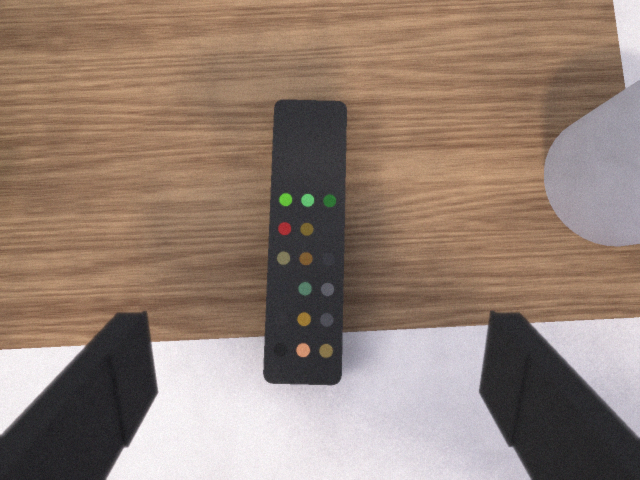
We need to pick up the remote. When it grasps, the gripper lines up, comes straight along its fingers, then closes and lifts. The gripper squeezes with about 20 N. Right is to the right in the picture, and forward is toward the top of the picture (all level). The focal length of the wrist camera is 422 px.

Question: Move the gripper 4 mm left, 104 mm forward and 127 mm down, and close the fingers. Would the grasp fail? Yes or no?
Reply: No

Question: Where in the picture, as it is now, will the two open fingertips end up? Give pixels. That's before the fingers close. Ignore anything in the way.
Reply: [241, 134] and [383, 134]

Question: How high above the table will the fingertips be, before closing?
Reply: 10 mm

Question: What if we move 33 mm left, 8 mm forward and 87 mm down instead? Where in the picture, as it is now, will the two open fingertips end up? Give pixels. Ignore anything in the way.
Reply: [156, 305] and [335, 305]

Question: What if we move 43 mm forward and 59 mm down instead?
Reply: [216, 220] and [421, 220]

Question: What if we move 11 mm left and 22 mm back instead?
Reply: [100, 447] and [440, 447]

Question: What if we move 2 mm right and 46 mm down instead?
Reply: [209, 333] and [438, 333]

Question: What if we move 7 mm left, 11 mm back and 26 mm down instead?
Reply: [161, 376] and [428, 376]

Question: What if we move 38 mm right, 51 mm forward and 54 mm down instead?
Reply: [312, 197] and [522, 197]

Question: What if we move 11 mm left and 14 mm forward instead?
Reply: [112, 293] and [437, 293]

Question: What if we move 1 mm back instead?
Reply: [153, 356] and [484, 355]
